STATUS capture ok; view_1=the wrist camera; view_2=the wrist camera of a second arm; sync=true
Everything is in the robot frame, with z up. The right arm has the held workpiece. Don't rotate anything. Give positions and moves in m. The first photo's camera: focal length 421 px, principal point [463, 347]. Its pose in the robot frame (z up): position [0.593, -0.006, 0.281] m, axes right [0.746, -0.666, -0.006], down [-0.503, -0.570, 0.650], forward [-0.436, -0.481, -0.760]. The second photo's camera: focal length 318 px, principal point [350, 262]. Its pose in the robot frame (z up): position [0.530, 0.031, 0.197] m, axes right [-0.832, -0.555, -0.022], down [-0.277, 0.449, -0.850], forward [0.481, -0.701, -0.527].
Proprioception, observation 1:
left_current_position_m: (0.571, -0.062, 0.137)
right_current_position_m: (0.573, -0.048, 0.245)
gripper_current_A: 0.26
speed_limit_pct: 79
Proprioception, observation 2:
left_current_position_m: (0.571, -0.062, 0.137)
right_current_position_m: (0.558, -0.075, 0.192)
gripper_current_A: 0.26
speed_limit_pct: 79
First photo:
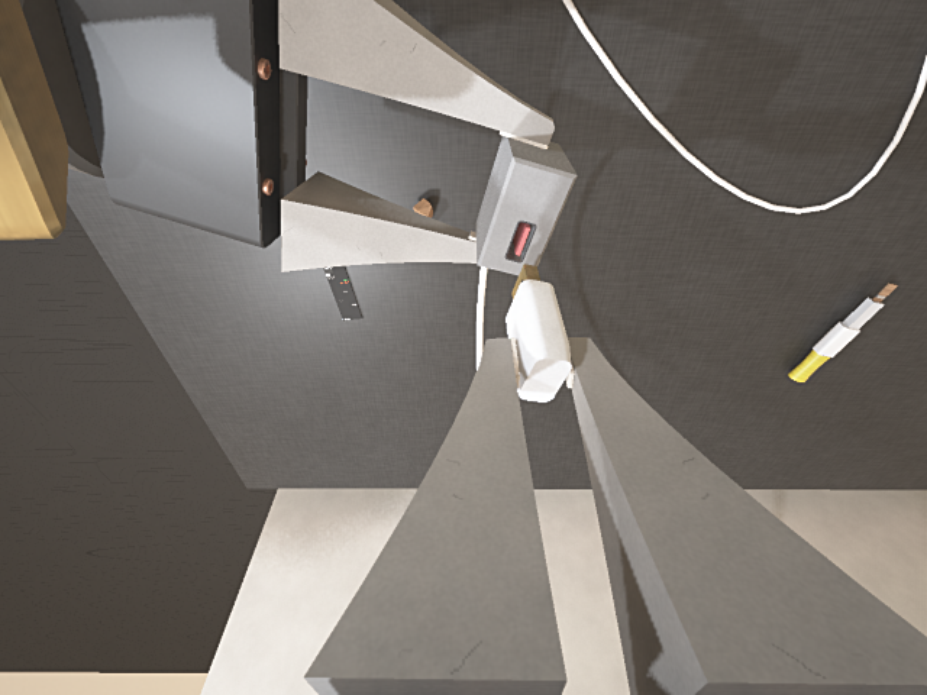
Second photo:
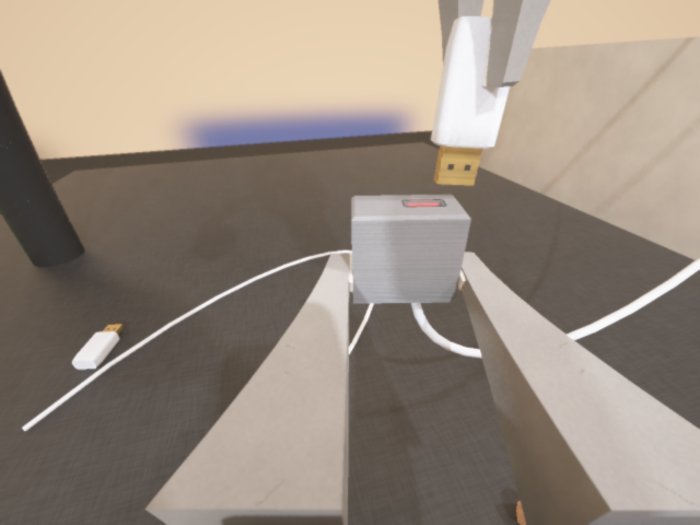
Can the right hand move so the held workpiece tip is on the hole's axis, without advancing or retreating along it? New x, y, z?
(0.564, -0.066, 0.192)
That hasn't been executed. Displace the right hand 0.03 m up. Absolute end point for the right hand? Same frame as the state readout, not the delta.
(0.558, -0.075, 0.222)
